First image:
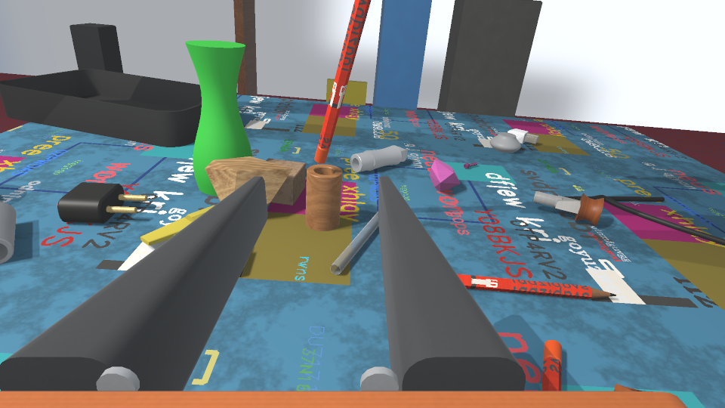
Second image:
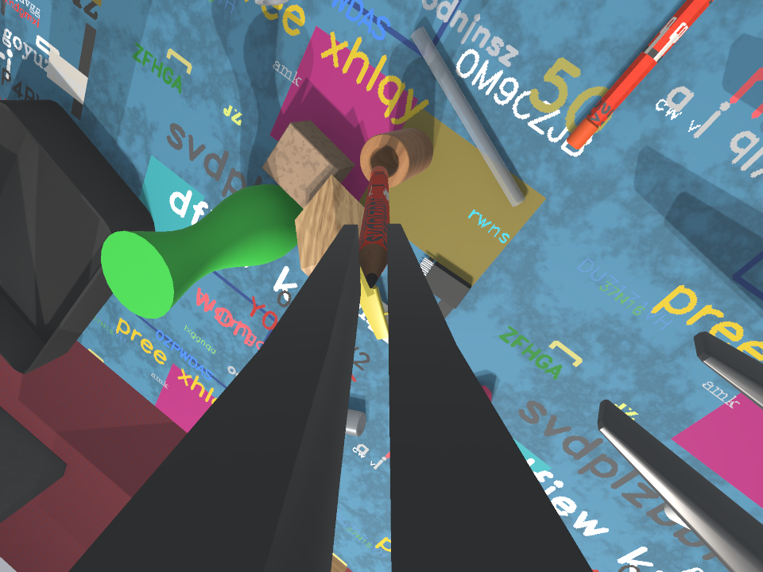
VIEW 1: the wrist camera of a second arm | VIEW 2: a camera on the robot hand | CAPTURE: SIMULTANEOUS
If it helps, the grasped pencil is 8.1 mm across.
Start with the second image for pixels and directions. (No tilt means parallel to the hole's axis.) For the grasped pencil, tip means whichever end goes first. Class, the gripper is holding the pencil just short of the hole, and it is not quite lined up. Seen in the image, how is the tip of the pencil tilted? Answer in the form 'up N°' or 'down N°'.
up 8°
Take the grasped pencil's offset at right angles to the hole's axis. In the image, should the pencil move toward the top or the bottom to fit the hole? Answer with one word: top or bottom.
top
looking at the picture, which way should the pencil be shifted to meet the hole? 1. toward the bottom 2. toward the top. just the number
2
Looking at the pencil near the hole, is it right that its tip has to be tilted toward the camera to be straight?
Yes
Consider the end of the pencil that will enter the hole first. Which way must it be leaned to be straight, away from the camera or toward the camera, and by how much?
Toward the camera, 20°
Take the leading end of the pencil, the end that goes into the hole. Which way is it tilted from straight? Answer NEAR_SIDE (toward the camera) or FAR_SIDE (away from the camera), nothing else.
FAR_SIDE
